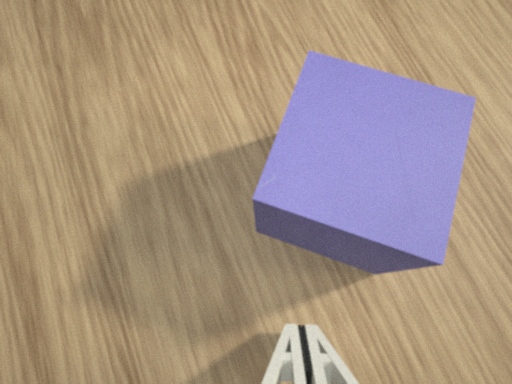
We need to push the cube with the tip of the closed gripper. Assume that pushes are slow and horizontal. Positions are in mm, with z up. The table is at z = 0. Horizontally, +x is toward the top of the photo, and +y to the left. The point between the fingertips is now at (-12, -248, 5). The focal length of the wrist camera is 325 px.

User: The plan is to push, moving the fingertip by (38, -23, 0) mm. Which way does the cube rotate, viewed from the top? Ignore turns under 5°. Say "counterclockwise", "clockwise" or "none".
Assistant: counterclockwise
